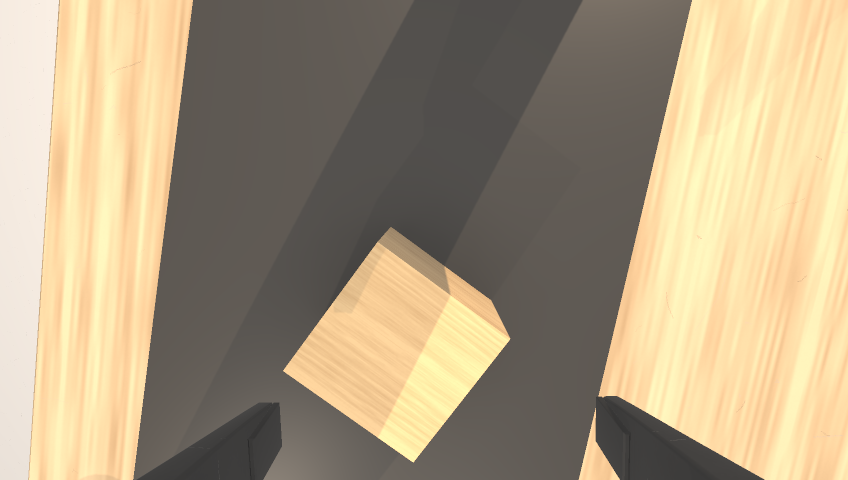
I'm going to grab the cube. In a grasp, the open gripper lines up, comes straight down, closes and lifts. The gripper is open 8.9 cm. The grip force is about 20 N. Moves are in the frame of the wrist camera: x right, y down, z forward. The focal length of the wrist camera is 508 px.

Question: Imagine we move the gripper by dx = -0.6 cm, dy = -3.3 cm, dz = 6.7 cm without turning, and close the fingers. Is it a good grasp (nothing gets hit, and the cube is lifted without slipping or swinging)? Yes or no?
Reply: Yes

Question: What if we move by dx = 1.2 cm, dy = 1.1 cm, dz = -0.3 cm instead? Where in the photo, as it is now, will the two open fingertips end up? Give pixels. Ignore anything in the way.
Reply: (322, 465) and (643, 460)

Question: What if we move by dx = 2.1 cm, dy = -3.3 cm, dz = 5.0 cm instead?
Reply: (372, 291) and (606, 286)
